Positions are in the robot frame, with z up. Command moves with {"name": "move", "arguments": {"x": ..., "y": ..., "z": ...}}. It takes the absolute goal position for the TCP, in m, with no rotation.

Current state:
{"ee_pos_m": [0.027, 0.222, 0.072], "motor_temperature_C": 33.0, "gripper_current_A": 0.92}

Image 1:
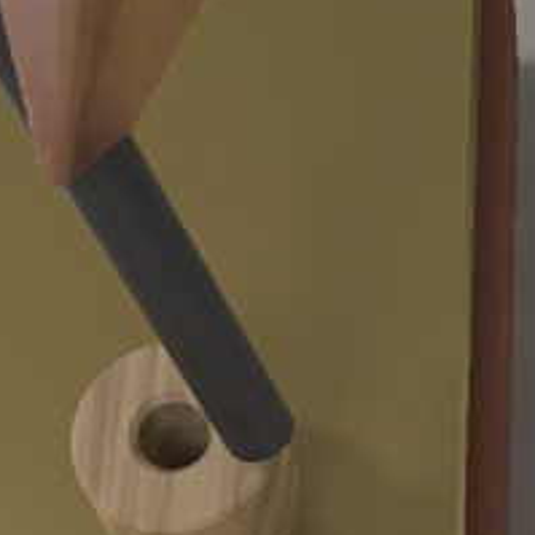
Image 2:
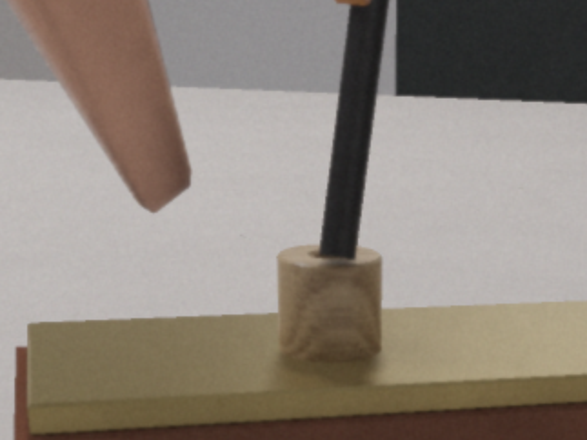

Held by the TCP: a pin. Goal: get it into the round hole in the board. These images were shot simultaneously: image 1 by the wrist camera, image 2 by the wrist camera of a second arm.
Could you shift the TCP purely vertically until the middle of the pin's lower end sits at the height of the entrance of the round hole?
{"name": "move", "arguments": {"x": 0.027, "y": 0.222, "z": 0.071}}
